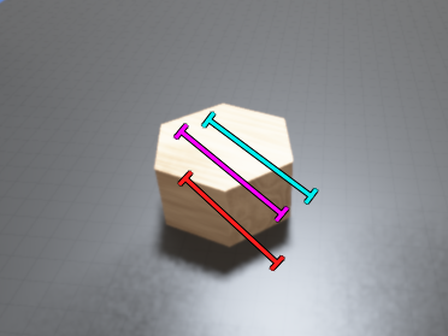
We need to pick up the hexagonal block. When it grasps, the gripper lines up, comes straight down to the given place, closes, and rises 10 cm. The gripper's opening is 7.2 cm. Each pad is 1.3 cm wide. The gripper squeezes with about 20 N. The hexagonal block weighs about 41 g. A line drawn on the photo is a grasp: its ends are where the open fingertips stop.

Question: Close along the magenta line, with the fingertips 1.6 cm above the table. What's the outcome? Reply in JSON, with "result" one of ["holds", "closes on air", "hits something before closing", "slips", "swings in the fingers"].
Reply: {"result": "holds"}
